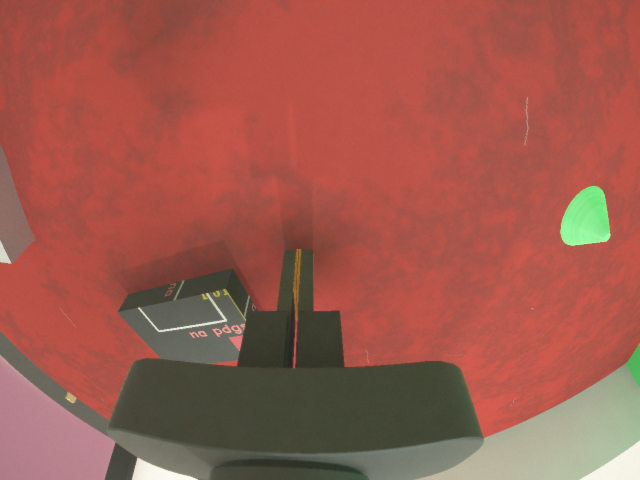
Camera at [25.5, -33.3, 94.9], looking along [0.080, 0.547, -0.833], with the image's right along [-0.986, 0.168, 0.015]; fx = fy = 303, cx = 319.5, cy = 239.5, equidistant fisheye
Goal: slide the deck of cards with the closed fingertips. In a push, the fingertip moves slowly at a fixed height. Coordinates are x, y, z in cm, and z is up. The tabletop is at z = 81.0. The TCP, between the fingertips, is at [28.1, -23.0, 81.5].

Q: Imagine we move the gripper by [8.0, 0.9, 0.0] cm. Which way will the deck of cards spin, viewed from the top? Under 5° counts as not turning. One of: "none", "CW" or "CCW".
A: CCW

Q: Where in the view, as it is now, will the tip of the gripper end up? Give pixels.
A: [183, 289]

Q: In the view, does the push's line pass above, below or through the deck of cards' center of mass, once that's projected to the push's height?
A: Above it

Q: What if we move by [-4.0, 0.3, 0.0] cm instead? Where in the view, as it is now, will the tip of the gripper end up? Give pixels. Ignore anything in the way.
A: [371, 257]
